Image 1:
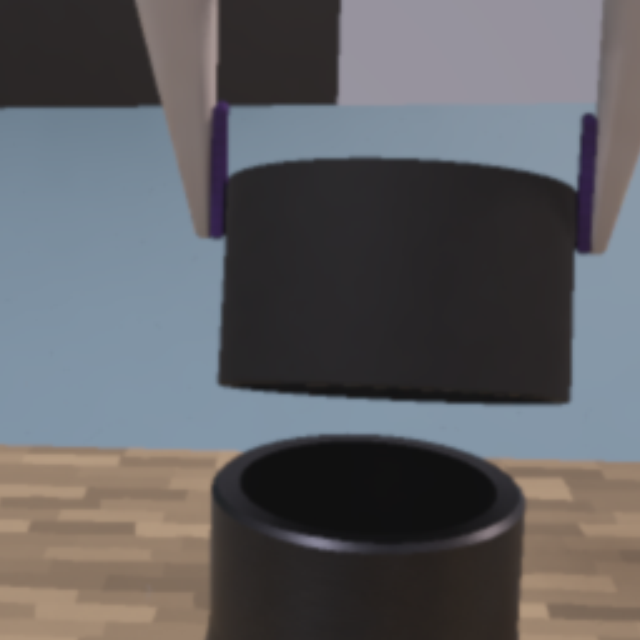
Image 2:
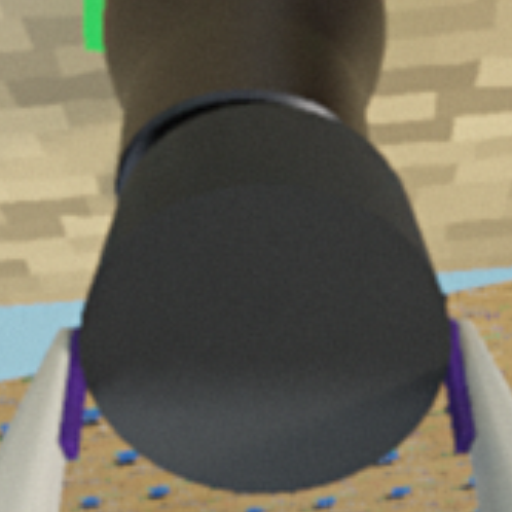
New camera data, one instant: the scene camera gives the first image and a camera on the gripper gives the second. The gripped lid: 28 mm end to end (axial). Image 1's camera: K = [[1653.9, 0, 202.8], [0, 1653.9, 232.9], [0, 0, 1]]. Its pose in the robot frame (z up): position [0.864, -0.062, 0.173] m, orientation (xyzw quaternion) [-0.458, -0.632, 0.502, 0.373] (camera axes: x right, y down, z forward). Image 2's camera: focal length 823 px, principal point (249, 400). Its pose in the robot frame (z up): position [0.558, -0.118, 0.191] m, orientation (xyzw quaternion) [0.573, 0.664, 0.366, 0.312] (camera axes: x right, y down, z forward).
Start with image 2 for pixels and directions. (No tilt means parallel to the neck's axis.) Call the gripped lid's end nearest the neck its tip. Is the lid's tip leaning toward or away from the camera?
It's leaning away from the camera.

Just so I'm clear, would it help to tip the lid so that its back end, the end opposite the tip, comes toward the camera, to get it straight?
No

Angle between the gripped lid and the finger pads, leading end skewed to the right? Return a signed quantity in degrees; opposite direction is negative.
0
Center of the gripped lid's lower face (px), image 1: (391, 394)
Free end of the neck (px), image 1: (367, 484)
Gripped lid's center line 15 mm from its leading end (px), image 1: (396, 284)
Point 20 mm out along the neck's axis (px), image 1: (372, 343)
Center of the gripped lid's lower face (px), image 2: (263, 257)
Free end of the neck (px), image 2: (244, 203)
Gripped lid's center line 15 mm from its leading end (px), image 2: (263, 307)
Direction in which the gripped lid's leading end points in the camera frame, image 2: [0.01, -0.61, 0.79]
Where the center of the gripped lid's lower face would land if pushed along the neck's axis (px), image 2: (262, 199)
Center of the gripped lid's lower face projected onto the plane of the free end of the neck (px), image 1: (388, 483)
